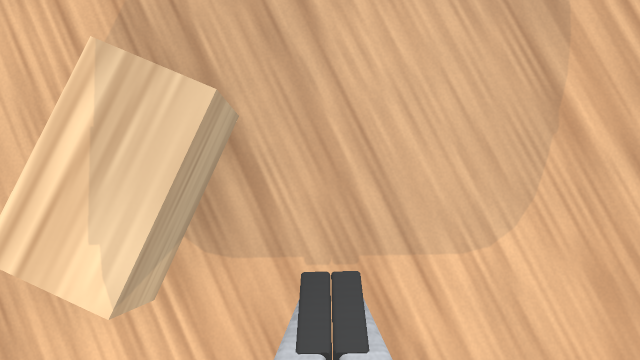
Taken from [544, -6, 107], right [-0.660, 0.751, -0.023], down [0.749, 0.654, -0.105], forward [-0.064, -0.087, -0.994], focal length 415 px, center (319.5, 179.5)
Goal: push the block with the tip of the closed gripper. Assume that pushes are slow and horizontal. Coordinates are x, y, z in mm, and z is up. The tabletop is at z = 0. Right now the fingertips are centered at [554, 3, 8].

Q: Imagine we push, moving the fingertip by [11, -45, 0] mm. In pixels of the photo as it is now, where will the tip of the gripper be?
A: [159, 191]

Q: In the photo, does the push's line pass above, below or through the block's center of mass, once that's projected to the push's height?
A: Through it

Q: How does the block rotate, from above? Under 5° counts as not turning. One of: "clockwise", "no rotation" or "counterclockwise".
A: no rotation
